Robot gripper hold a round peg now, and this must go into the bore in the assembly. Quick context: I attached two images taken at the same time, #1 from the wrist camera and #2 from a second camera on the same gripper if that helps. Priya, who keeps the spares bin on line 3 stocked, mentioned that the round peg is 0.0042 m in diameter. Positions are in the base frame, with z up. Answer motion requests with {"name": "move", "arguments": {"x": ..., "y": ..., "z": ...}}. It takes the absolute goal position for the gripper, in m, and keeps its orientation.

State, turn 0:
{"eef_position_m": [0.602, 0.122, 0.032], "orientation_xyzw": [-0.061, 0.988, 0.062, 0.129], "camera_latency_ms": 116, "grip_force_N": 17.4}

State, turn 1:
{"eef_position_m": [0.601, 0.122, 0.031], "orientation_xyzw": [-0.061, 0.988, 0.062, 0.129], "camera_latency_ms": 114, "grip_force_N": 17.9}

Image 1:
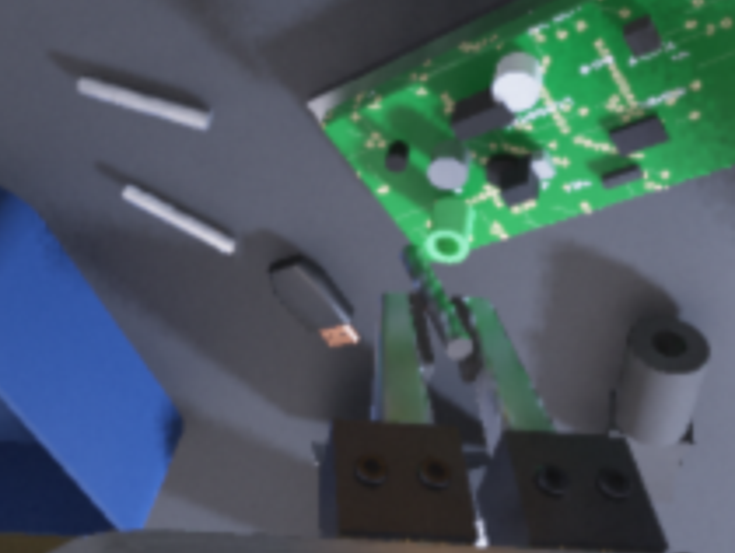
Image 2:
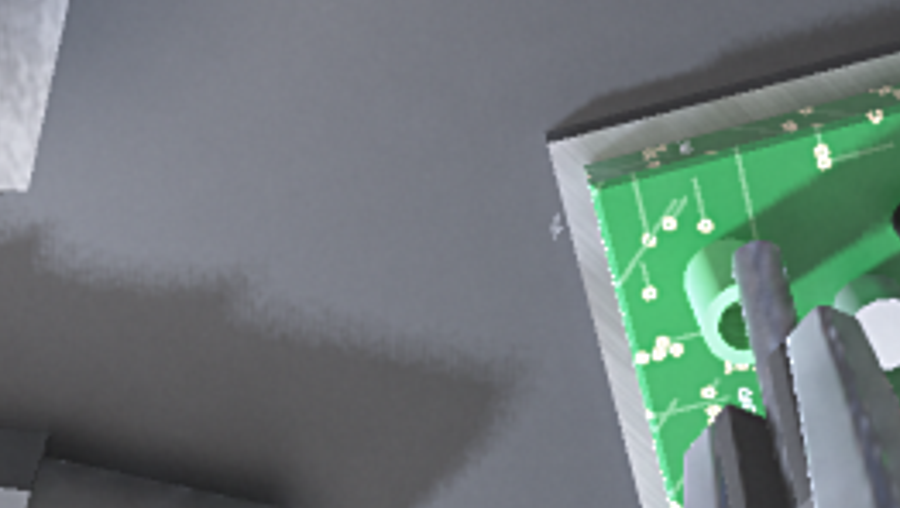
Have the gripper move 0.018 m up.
{"name": "move", "arguments": {"x": 0.601, "y": 0.122, "z": 0.049}}

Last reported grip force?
17.9 N

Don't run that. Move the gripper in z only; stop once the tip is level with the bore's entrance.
{"name": "move", "arguments": {"x": 0.601, "y": 0.122, "z": 0.030}}
